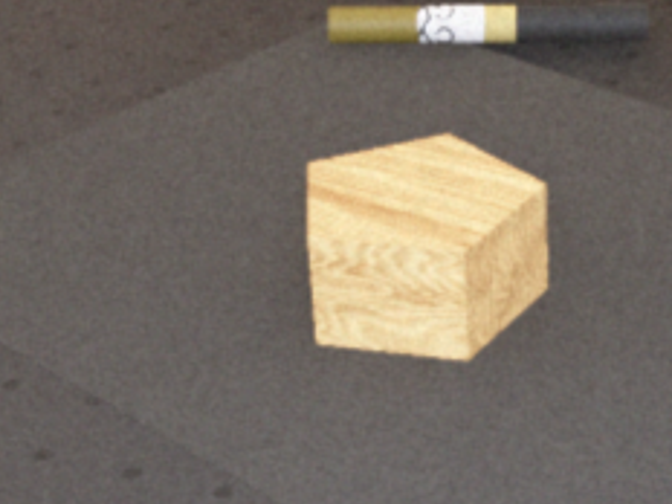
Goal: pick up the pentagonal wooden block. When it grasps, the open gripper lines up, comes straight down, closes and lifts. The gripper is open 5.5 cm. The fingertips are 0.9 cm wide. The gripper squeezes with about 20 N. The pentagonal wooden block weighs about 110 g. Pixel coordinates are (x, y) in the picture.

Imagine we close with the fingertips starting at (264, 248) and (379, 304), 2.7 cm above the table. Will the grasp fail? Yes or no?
Yes
